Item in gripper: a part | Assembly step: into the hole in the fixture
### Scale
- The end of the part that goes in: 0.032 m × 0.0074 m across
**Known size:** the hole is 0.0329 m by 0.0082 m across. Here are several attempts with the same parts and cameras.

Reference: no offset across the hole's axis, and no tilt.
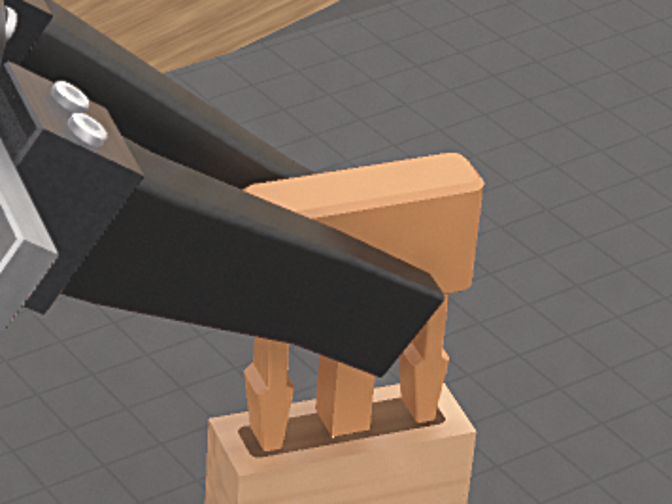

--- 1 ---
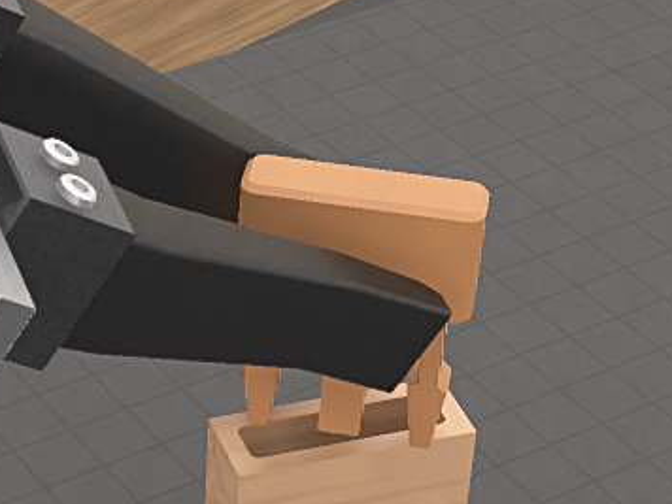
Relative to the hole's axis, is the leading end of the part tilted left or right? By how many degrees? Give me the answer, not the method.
Left, 1 degree
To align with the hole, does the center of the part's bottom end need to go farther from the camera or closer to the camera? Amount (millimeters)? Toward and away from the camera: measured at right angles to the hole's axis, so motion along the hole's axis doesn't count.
Farther, 0.1 mm
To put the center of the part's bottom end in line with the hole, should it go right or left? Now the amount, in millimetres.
Right, 0.2 mm
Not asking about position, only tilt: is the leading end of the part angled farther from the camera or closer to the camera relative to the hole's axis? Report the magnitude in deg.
0 degrees
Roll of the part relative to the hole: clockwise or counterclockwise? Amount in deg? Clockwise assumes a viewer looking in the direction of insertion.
Clockwise, 29 degrees
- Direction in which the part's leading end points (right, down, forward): [-0.01, 0.77, 0.64]

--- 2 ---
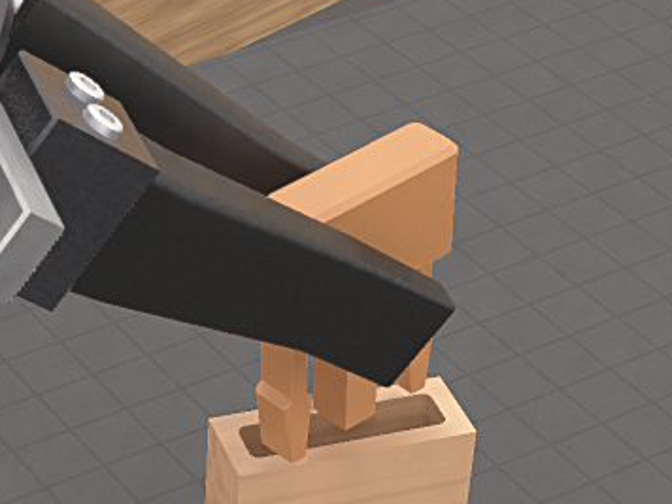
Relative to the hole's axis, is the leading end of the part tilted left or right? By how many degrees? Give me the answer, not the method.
Right, 2 degrees
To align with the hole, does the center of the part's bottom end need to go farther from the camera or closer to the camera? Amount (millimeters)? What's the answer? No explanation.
Farther, 2.1 mm
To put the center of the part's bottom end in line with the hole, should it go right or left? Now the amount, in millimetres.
Left, 0.2 mm
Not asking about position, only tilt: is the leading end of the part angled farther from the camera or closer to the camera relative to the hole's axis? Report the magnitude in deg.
Farther, 1 degree
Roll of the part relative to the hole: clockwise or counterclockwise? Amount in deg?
Counterclockwise, 22 degrees
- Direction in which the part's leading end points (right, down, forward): [0.05, 0.76, 0.65]

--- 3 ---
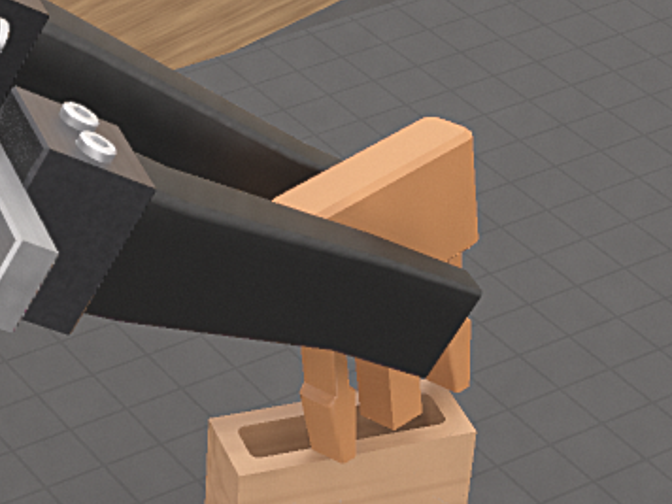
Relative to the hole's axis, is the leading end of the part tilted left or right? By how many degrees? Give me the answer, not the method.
Right, 9 degrees
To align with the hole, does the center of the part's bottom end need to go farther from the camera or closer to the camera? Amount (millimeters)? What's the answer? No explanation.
Closer, 1.7 mm
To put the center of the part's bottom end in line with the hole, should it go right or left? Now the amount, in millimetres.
Left, 7.6 mm
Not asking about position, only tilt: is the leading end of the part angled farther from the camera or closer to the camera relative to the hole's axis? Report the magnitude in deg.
Closer, 5 degrees
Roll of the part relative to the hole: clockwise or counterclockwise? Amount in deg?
Counterclockwise, 24 degrees
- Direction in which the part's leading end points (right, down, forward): [0.14, 0.82, 0.55]
